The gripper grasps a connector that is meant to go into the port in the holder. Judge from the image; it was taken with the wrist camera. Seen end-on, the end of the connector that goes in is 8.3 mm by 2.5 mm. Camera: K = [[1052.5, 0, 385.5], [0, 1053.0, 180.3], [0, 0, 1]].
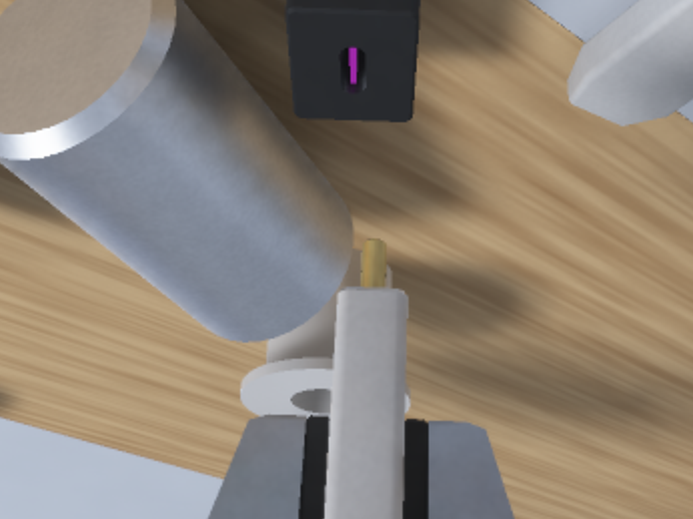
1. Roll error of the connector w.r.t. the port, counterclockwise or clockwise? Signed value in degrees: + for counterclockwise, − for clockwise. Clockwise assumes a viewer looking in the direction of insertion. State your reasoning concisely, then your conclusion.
Across its tip, its midline runs from (362, 256) to (386, 257)
Matched to the port, that would run from (362, 256) to (386, 257)
So it's rolled about 0°
=> 0
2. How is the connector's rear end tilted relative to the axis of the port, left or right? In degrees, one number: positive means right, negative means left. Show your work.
Tip at (374, 256)
20 mm back along its center line: (366, 445)
If it were straight, that would be at (366, 444)
The difference has a component of 0.1 px left
At about 10.65 px/mm, that's 0.1 / 10.65 = 0.0 mm
Its rear end leans asin(0.0 / 20) = 0° that way
=> 0
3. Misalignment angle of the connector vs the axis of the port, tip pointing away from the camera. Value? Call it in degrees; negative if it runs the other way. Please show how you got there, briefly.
If it were straight, the connector would be seen about 62° from end-on
It's seen about 62° from end-on
Its rear end leans 62 - 62 = 0°
=> 0
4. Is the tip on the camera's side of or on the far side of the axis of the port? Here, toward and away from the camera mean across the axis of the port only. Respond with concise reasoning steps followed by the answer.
Tip at (374, 256), port at (352, 71)
Gap along the axis ≈ 25.6 mm
Pushed straight in, it lands at (382, 63)
Its miss has a component of 9.2 px towards the camera
Scale that way ≈ 5.32 px/mm
Offset = 9.2 / 5.32 = 1.7 mm
=> Camera's side
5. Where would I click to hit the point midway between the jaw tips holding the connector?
(367, 425)
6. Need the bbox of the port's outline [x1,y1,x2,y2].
[339, 47, 365, 93]
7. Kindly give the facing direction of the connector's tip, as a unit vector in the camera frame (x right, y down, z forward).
[0.03, -0.85, 0.53]
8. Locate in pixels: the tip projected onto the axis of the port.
(341, 262)
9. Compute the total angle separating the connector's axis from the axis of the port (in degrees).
1
